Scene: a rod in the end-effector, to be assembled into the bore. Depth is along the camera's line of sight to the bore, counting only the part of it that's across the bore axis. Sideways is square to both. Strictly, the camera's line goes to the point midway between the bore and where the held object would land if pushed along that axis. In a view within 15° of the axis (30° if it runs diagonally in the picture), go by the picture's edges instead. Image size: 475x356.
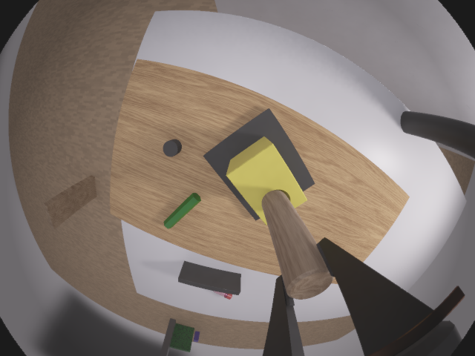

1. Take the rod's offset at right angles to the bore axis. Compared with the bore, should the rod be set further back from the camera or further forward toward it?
Further back

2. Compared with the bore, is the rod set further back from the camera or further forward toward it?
Further forward

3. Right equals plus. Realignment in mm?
3 mm

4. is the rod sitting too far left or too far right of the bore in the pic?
too far left

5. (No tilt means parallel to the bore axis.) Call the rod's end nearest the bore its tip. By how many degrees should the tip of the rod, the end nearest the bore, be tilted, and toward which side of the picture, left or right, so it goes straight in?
3.0° to the right
